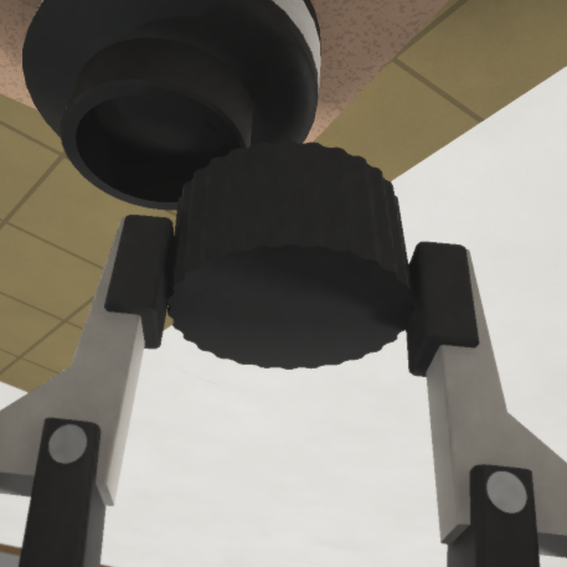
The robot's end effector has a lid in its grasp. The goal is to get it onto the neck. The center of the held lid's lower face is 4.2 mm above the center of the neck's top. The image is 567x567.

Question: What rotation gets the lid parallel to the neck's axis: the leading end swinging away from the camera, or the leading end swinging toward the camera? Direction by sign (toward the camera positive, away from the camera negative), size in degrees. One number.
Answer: 0
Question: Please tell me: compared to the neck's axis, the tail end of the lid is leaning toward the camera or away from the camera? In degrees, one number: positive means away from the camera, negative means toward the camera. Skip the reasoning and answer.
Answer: 0
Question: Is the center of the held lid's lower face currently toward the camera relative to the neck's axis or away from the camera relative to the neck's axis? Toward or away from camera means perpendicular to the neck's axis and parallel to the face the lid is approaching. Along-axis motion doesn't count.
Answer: Away
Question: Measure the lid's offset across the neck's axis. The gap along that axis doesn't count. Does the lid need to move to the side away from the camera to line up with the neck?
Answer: No
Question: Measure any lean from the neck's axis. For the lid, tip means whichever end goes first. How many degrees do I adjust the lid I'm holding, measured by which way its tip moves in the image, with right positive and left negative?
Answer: 5°
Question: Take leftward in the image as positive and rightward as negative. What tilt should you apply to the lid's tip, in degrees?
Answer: -5°
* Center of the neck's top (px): [152, 153]
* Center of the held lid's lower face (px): [287, 214]
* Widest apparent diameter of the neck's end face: 184 px
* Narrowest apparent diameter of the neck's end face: 119 px
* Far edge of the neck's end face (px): [148, 208]
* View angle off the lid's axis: 53°
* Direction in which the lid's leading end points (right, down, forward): [0.03, -0.72, 0.69]
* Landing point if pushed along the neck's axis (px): [288, 195]
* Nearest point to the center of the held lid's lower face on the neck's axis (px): [147, 171]
